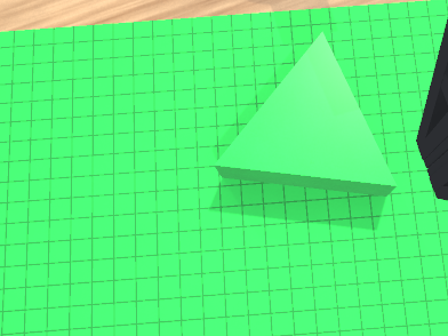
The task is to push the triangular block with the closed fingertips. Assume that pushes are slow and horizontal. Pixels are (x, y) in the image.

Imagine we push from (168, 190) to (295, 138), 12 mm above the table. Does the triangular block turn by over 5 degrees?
No
